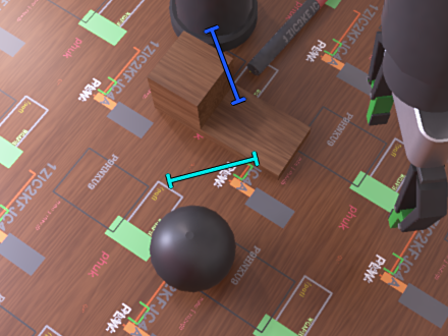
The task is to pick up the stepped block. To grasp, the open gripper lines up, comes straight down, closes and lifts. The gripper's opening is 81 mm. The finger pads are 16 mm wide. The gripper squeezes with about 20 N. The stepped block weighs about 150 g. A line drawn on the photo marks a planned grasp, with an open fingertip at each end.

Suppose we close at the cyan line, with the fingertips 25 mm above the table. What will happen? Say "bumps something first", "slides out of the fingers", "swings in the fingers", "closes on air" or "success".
closes on air
